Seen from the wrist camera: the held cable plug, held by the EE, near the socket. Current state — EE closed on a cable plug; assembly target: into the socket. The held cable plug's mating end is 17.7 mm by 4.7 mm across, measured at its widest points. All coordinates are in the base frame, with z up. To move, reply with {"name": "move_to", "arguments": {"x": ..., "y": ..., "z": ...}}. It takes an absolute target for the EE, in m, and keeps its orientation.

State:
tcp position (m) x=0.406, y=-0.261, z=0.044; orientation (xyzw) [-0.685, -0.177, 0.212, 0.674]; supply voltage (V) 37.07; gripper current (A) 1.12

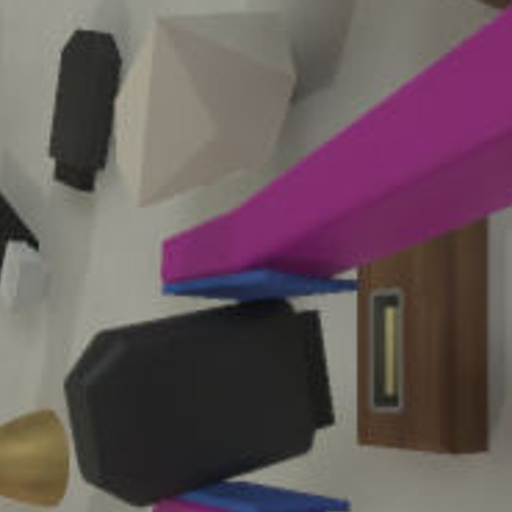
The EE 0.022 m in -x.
{"name": "move_to", "arguments": {"x": 0.384, "y": -0.261, "z": 0.044}}

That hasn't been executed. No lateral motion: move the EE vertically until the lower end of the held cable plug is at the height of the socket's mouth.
{"name": "move_to", "arguments": {"x": 0.406, "y": -0.261, "z": 0.027}}
